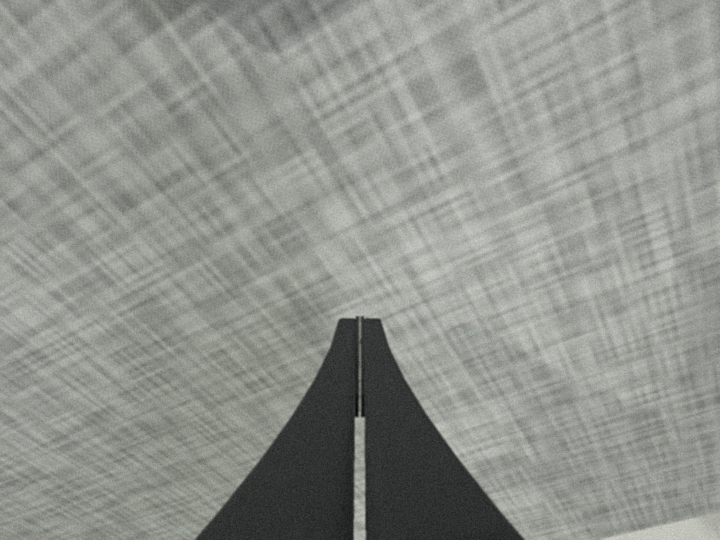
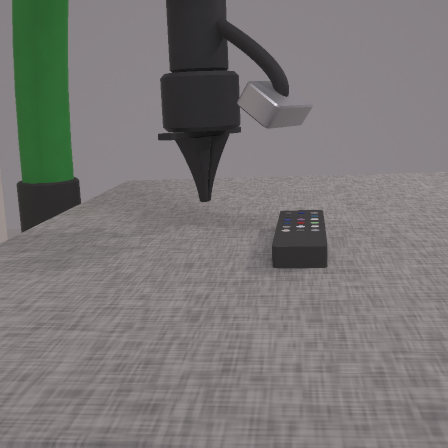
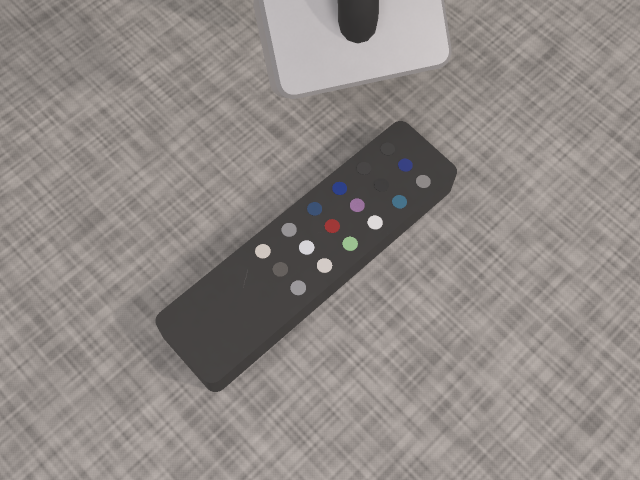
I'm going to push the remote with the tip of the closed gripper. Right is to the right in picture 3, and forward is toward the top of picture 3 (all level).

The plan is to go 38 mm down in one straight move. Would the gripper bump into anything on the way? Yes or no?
Yes
